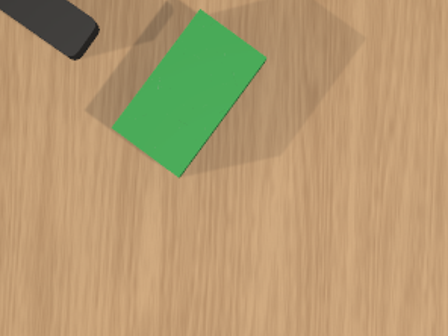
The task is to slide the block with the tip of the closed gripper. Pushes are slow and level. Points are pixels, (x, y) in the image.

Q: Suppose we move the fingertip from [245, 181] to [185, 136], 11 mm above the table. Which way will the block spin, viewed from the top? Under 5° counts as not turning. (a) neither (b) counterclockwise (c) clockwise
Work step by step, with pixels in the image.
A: In the image, it goes mostly left.
The center of mass is at [190, 94].
The push's line passes below the center of mass.
Pushing left, below the center of mass, turns it clockwise.
Answer: c
